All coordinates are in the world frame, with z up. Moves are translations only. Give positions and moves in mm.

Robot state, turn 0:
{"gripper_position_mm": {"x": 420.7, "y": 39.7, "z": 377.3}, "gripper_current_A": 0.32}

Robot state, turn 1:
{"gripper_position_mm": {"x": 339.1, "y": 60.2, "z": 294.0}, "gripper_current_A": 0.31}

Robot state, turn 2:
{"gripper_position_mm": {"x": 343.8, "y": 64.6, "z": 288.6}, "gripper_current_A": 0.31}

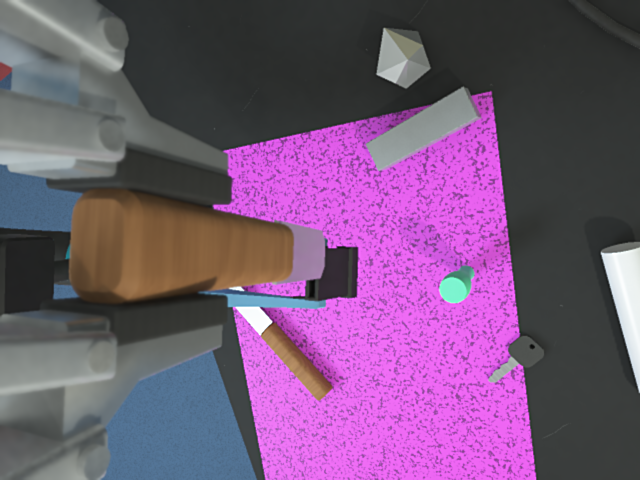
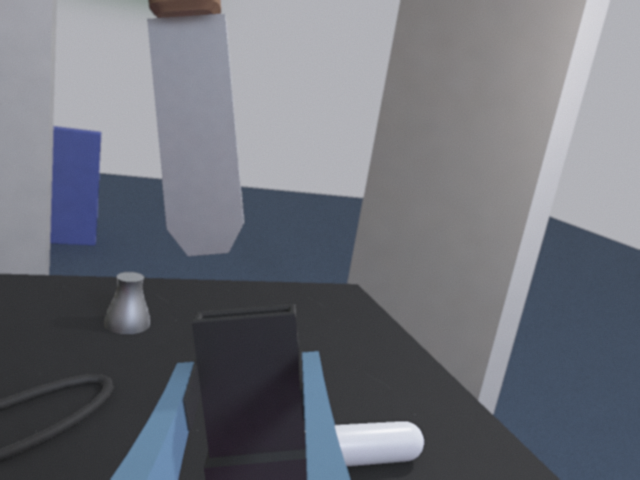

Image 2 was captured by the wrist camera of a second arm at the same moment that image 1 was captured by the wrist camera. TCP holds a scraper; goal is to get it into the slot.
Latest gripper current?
0.31 A
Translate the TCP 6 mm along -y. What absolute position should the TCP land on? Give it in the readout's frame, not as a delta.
{"x": 343.8, "y": 58.6, "z": 288.6}
